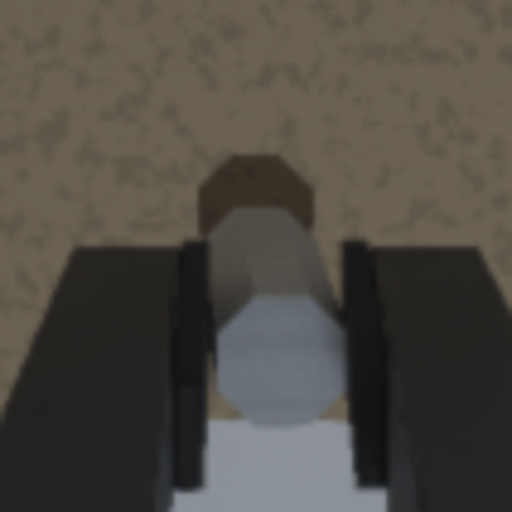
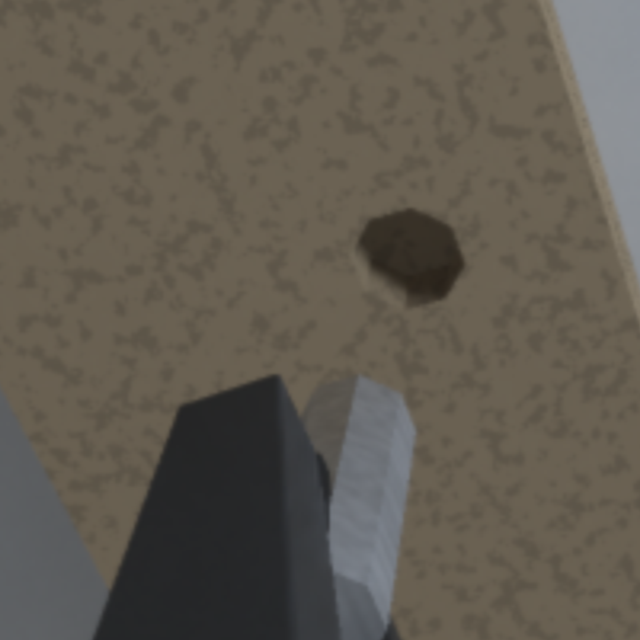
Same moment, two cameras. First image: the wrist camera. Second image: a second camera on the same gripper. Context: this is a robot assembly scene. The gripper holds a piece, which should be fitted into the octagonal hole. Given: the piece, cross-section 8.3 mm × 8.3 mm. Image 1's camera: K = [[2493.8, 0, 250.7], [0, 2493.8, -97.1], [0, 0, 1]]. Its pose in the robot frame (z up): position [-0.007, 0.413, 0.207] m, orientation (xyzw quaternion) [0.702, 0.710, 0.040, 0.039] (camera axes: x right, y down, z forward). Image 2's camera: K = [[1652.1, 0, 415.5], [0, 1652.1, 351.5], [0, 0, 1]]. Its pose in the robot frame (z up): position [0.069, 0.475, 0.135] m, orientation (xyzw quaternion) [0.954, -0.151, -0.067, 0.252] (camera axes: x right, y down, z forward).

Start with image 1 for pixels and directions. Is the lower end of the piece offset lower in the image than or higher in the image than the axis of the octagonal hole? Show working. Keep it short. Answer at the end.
Tip at [259, 263], octagonal hole at [255, 210]
Gap along the axis ≈ 26.6 mm
Pushed straight in, it lands at [258, 181]
Its miss has a component of 29.4 px up in the image
Scale that way ≈ 11.85 px/mm
Offset = 29.4 / 11.85 = 2.5 mm
Final answer: Higher

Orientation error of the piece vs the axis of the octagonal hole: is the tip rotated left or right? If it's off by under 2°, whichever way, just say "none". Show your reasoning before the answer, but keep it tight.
Tip at [259, 263]
20 mm back along its center line: [277, 341]
If it were straight, that would be at [260, 342]
The difference has a component of 16.8 px right
At about 15.58 px/mm, that's 16.8 / 15.58 = 1.1 mm
Its back end leans asin(1.1 / 20) = 3° that way, so its tip points left
Final answer: Left
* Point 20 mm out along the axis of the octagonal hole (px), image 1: [256, 273]
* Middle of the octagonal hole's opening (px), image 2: [407, 259]
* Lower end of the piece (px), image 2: [356, 426]
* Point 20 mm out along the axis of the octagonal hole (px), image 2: [393, 374]
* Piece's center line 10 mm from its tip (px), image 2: [341, 497]
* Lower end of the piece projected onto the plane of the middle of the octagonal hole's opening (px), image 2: [380, 265]
